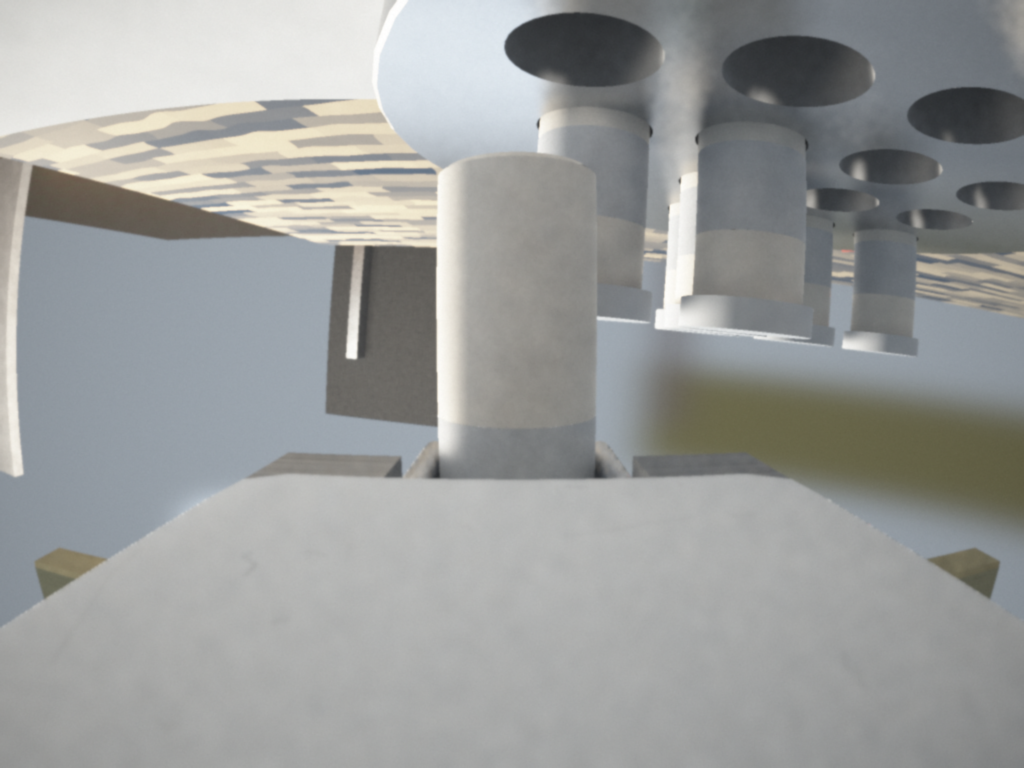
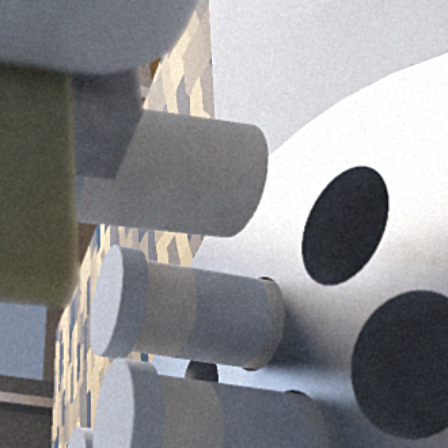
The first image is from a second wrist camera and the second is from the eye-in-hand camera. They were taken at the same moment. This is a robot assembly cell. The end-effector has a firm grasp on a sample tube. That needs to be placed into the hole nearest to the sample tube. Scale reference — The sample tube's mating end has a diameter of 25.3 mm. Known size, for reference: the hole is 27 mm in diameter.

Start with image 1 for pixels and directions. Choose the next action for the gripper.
Tilt the sample tube's back end 4 degrees left, pivoting on its tip. Shift the sample tube 9.6 mm right and 1.7 mm to the near side. Then slide it straight in.

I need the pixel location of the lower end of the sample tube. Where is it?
(517, 172)

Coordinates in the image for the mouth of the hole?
(584, 54)

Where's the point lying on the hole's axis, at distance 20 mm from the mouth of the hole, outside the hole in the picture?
(578, 161)

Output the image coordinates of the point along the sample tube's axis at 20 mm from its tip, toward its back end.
(517, 294)

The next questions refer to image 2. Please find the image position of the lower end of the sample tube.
(239, 183)

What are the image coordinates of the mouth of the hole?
(340, 226)

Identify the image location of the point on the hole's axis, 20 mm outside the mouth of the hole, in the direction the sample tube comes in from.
(257, 211)

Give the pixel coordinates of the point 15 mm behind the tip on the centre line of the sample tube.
(178, 175)

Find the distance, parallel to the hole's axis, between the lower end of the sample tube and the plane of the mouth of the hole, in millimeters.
22.1 mm

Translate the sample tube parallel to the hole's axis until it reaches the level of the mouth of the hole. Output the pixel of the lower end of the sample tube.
(326, 199)

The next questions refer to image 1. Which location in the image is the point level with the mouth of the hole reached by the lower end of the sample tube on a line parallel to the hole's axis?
(527, 54)

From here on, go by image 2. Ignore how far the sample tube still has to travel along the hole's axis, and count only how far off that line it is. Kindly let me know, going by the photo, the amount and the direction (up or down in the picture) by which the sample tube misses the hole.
Up, 5.2 mm

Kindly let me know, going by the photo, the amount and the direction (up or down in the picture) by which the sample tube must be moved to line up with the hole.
Down, 5.2 mm
